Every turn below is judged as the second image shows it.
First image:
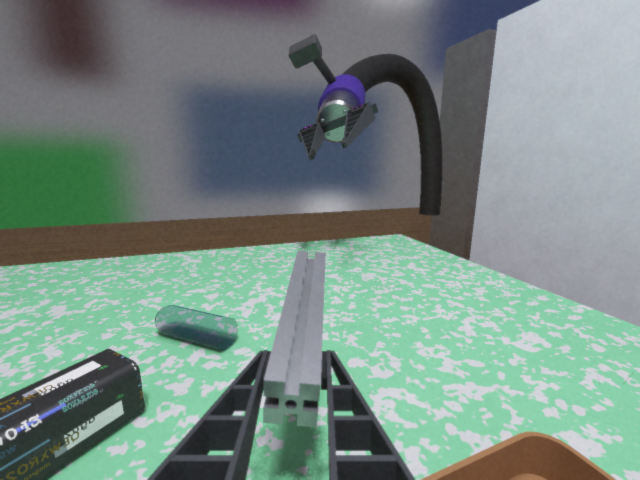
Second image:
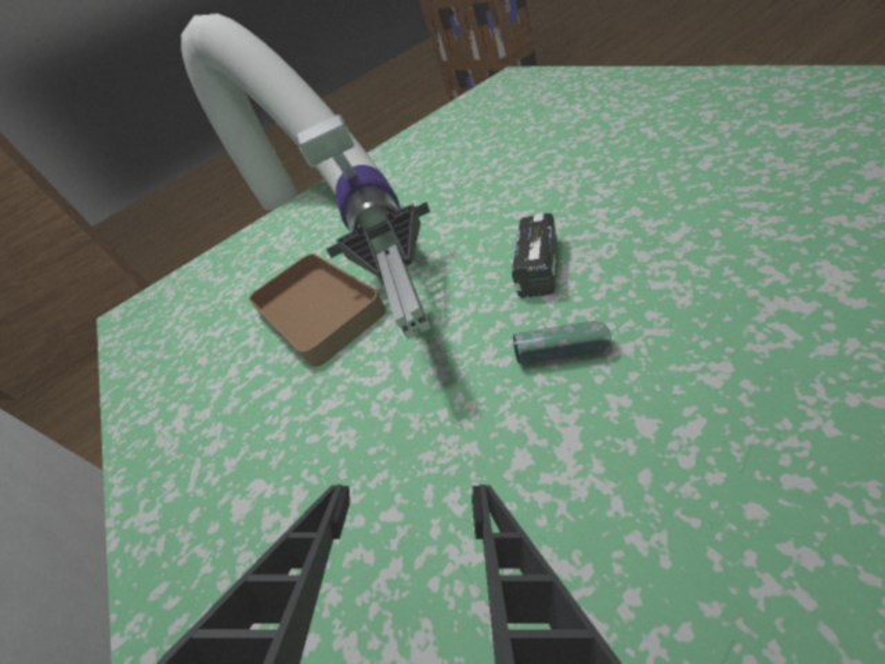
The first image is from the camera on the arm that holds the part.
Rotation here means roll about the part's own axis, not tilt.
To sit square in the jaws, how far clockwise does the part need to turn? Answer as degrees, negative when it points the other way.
4.2
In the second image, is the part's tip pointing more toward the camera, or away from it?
toward
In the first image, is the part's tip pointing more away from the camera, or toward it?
away
